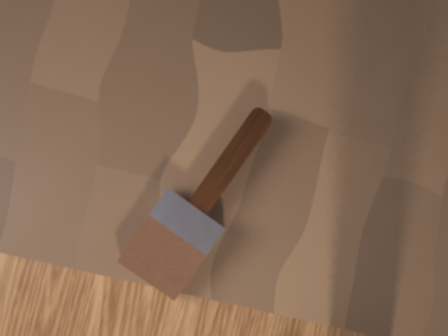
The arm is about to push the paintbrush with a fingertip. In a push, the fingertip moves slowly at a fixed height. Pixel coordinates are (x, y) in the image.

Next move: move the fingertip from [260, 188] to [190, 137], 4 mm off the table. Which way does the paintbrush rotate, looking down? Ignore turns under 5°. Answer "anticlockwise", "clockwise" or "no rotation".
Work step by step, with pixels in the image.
In the image, it goes mostly left.
The center of mass is at [192, 216].
The push's line passes above the center of mass.
Pushing left, above the center of mass, turns it counterclockwise.
Answer: anticlockwise
